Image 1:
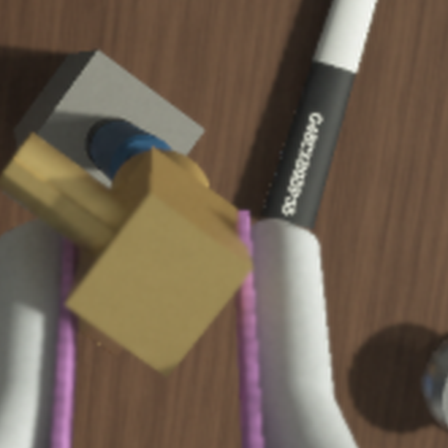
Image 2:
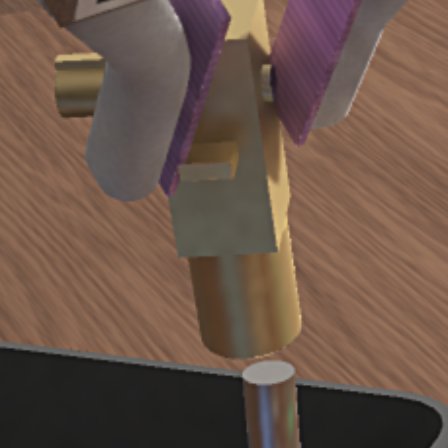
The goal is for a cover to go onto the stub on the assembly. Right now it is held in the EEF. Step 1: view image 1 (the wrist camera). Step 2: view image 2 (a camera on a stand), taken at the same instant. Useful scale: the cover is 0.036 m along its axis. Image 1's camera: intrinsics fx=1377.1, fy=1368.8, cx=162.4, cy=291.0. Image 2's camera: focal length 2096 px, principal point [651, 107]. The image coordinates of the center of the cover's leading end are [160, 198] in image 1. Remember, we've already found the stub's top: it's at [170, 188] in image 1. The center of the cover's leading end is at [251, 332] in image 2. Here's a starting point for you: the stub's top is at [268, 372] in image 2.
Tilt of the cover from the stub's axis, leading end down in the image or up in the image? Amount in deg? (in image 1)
up, 5 deg

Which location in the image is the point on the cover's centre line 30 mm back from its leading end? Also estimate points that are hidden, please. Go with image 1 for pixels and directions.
[159, 267]

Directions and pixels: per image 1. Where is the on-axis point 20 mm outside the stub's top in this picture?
[197, 209]

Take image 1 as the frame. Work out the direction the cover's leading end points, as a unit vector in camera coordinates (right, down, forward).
[0.00, -0.25, 0.97]

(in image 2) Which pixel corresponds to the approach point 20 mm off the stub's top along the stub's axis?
[255, 195]

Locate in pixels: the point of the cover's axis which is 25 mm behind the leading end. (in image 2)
[219, 119]

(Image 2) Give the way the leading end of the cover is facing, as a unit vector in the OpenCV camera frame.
[0.04, 0.88, 0.47]

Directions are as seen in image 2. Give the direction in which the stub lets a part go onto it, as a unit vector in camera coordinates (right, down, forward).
[0.00, 0.94, 0.35]

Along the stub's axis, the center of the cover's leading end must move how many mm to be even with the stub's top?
5.4 mm

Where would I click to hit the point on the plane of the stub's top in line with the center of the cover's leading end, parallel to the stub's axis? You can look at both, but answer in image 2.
[255, 379]

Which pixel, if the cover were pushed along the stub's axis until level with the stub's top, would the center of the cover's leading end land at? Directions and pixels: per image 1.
[154, 193]

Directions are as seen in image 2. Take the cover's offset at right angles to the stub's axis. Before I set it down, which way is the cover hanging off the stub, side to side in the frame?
Left

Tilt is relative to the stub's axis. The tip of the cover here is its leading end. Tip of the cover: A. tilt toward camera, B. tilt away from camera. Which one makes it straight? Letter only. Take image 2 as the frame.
A

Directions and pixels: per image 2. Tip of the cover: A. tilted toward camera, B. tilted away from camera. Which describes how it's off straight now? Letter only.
B
